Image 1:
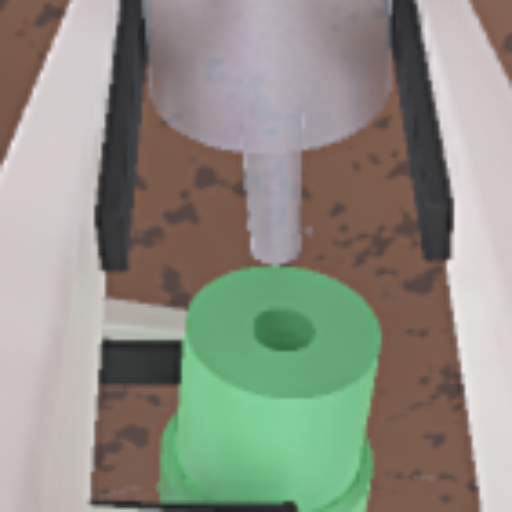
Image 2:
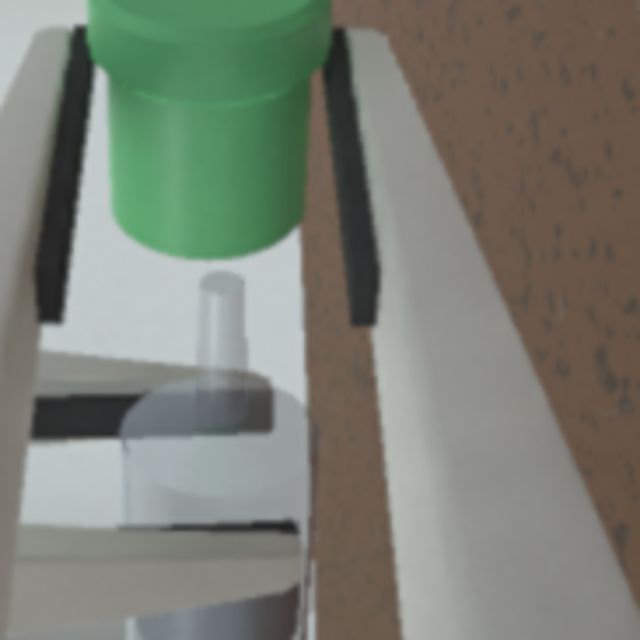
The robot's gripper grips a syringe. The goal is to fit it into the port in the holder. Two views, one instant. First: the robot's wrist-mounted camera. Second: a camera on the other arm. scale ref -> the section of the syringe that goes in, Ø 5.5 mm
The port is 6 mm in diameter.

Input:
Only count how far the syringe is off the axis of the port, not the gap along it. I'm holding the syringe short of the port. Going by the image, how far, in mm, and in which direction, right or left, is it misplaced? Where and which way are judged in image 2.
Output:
1.4 mm, right
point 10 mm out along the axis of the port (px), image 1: (293, 248)
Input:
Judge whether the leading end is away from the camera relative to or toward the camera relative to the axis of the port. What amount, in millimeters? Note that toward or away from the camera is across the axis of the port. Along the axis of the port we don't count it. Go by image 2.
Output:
toward, 1.4 mm
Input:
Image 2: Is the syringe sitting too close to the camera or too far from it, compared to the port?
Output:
Too close
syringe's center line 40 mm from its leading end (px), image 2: (218, 581)
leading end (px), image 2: (221, 282)
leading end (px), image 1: (275, 248)
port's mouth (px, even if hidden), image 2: (208, 200)
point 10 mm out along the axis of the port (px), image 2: (207, 282)
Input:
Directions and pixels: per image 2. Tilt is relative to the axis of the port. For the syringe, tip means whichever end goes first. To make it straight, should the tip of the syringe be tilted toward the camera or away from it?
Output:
The tip should be tilted 7° toward the camera.
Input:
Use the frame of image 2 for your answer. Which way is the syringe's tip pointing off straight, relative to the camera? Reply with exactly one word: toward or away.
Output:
away
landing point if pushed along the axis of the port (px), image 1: (267, 319)
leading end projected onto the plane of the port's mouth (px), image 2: (222, 209)
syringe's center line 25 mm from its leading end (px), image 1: (267, 16)
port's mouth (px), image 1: (283, 329)
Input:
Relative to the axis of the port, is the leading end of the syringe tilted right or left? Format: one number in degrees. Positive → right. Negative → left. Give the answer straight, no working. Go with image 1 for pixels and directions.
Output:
7
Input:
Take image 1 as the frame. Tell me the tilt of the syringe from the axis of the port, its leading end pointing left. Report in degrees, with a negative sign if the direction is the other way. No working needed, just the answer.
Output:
-7
